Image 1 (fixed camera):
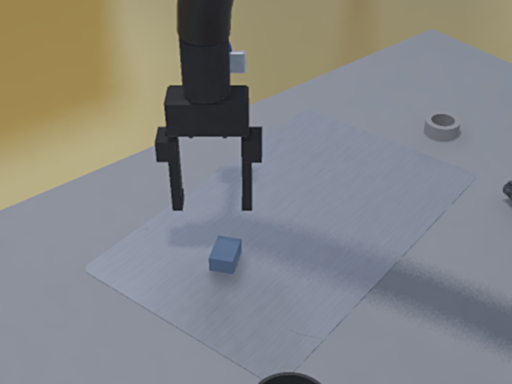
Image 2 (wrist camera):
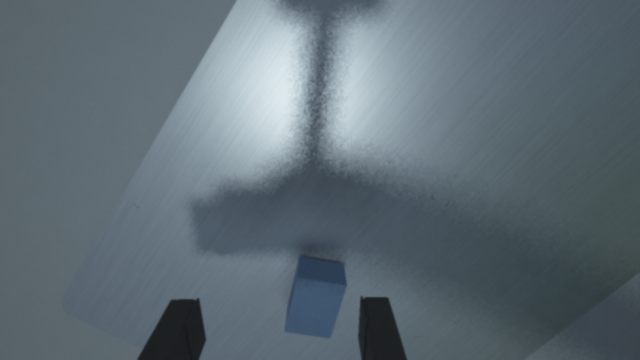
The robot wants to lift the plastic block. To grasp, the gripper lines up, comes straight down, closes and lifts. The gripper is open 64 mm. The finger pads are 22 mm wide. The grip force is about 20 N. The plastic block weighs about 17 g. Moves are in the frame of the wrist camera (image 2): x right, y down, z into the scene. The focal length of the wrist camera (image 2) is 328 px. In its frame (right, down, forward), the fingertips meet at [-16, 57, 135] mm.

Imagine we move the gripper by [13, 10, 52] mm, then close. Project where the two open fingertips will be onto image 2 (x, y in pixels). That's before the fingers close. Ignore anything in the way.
[257, 298] and [370, 297]

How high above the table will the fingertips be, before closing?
10 mm

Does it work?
Yes.

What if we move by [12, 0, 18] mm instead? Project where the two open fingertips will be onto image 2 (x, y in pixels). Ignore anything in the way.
[243, 303] and [380, 301]

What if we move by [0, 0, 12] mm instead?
[212, 307] and [355, 306]

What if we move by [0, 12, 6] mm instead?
[207, 341] and [357, 339]

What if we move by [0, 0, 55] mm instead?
[237, 278] and [347, 277]
